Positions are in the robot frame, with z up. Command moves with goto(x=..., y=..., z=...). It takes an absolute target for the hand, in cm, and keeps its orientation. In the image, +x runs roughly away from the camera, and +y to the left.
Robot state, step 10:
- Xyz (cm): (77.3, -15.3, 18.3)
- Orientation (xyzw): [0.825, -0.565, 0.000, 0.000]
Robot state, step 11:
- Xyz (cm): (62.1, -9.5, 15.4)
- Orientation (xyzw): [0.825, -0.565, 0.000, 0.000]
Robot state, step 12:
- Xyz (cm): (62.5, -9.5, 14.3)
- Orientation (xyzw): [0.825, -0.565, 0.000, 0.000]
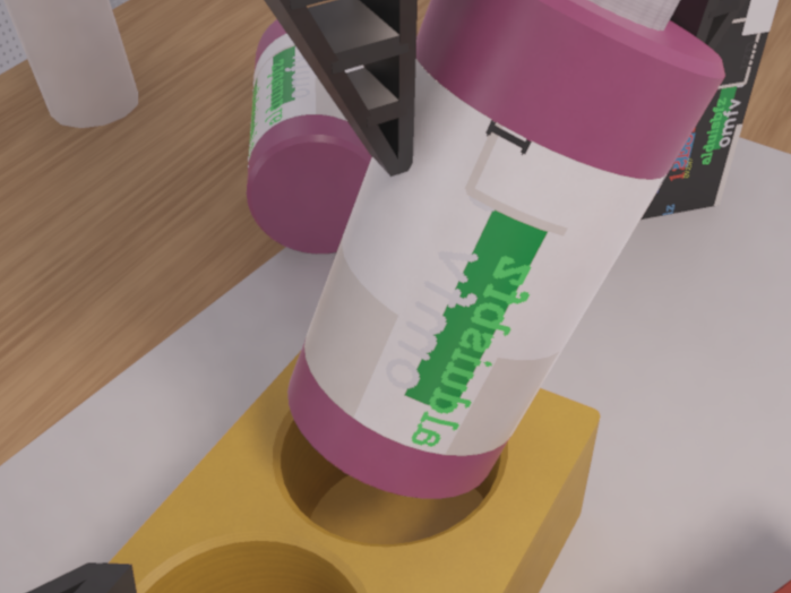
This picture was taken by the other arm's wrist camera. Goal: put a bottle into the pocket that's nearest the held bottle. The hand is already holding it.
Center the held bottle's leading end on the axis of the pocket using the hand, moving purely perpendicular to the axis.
goto(x=62.8, y=-9.4, z=14.3)
